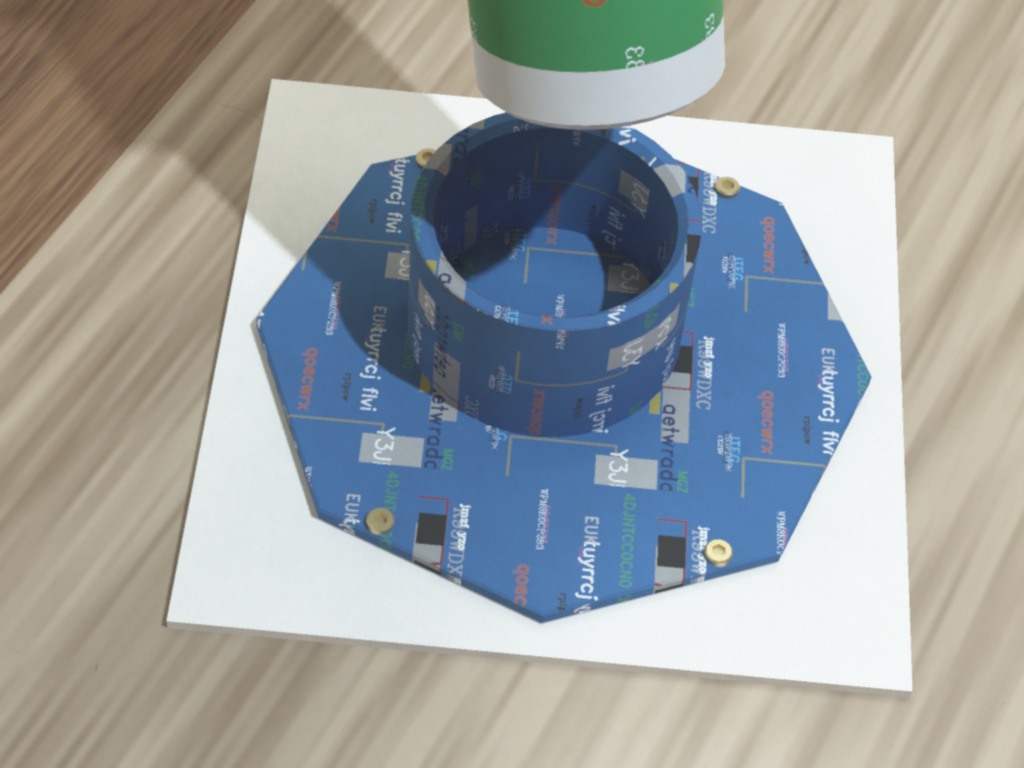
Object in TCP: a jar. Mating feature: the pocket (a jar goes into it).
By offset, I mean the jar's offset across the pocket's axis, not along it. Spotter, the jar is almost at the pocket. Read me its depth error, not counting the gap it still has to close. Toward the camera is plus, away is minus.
-3.4 mm

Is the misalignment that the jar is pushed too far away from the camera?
Yes

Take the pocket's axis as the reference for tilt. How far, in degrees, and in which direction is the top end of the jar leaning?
9.5° to the left

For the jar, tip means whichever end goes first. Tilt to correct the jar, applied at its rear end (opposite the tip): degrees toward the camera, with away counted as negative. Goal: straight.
19.6°

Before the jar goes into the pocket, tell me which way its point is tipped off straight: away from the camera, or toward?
Toward

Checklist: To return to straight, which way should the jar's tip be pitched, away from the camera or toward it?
The tip should be pitched 19.6° away from the camera.

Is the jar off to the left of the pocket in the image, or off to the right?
It's off to the right.

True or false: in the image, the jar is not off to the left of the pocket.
True

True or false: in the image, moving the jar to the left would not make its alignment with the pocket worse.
True
